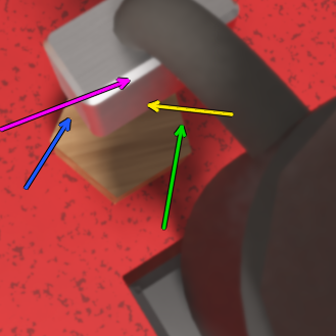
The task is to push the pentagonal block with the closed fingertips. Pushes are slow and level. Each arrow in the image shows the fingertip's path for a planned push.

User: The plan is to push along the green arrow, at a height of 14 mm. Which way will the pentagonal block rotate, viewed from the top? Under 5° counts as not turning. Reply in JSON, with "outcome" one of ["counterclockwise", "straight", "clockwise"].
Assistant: {"outcome": "counterclockwise"}
